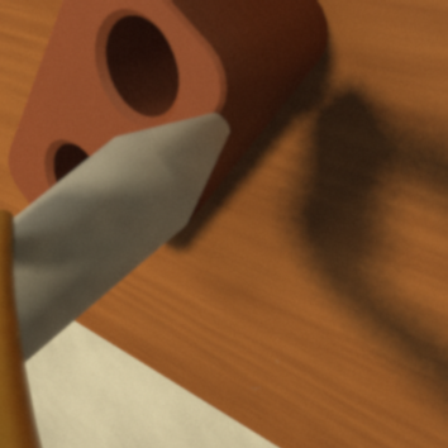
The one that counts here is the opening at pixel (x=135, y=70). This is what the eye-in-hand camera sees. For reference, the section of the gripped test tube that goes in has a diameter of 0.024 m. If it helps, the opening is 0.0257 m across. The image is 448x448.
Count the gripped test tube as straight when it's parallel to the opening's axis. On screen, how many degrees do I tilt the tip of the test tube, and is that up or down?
11°, down

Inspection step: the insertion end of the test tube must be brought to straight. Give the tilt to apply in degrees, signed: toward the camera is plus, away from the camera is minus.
-12°

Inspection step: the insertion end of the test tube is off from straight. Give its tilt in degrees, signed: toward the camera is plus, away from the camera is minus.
12°

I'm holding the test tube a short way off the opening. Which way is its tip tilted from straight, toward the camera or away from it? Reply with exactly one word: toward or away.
toward

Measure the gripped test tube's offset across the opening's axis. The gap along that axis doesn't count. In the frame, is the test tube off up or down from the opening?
down

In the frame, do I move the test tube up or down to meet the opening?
up

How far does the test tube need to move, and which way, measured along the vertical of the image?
20 mm toward the top

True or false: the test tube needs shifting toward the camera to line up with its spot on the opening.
False
